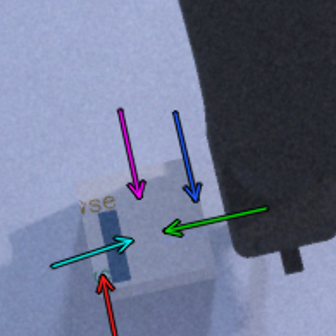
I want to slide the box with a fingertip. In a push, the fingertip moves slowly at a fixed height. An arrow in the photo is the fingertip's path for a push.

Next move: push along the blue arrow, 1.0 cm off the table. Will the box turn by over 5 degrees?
Yes
